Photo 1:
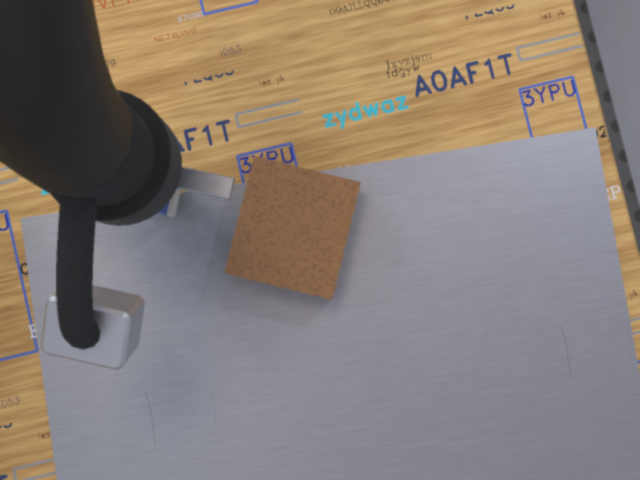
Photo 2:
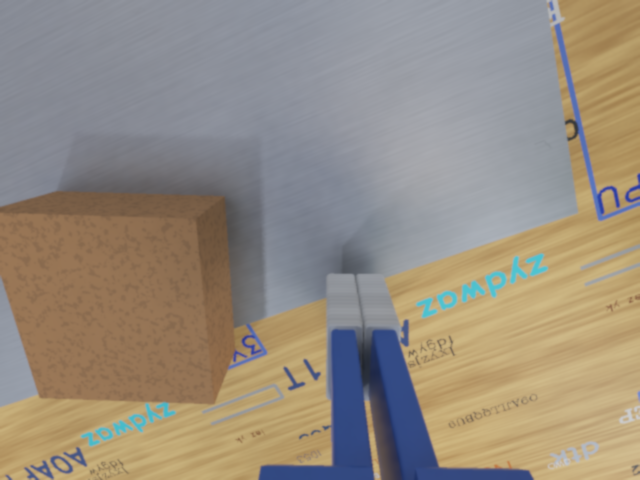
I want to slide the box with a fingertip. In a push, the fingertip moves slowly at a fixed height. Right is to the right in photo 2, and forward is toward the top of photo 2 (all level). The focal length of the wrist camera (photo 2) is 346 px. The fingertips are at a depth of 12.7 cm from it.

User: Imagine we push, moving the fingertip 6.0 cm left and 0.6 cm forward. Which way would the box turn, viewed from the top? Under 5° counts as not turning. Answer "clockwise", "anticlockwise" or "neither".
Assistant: neither

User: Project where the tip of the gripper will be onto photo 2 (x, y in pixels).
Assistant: (189, 290)

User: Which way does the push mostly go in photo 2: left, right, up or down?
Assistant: left
